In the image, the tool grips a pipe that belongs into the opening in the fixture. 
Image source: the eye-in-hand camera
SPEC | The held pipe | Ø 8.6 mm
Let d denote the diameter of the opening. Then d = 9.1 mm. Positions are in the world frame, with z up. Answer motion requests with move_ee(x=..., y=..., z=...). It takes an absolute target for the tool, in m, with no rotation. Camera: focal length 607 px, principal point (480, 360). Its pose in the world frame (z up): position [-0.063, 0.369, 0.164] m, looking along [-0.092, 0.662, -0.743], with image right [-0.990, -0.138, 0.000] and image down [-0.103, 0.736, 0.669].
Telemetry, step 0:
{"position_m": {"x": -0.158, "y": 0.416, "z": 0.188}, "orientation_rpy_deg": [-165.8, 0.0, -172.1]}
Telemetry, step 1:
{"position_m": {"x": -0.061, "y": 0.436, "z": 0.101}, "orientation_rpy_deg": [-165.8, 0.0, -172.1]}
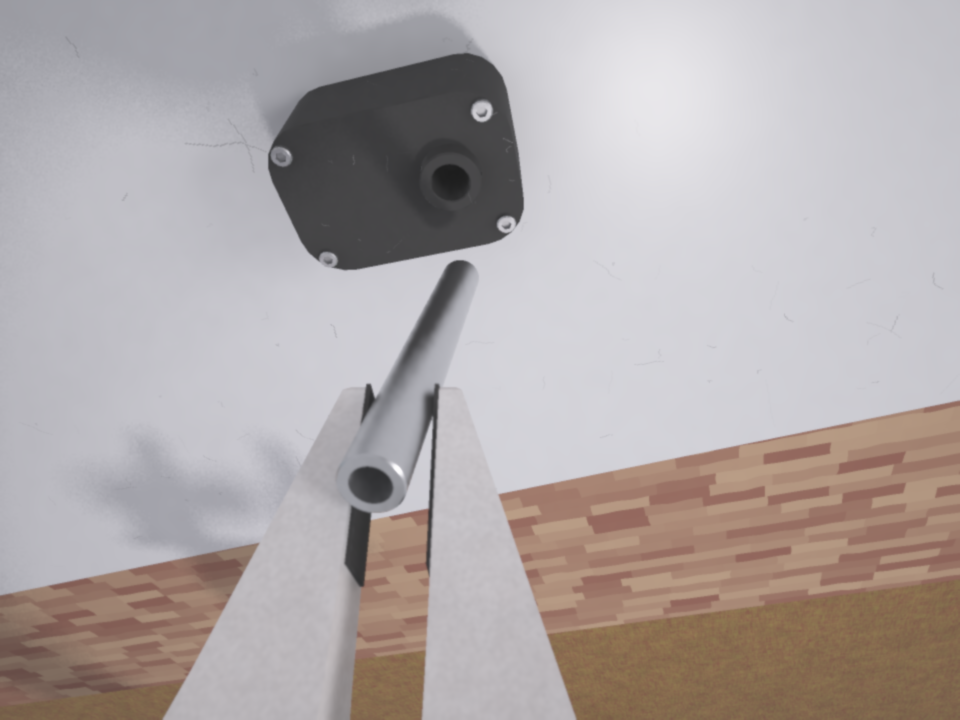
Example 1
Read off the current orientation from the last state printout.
[-165.8, 0.0, -172.1]
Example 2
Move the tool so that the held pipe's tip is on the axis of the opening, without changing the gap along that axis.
move_ee(x=-0.056, y=0.420, z=0.101)
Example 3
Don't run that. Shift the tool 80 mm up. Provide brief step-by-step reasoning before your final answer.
Now at {"x": -0.061, "y": 0.436, "z": 0.101}
Move by {"x": 0.000, "y": 0.000, "z": 0.080}
x: -0.061 + 0.000 = -0.061
y: 0.436 + 0.000 = 0.436
z: 0.101 + 0.080 = 0.181
Answer: move_ee(x=-0.061, y=0.436, z=0.181)
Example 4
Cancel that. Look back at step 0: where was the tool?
{"x": -0.158, "y": 0.416, "z": 0.188}
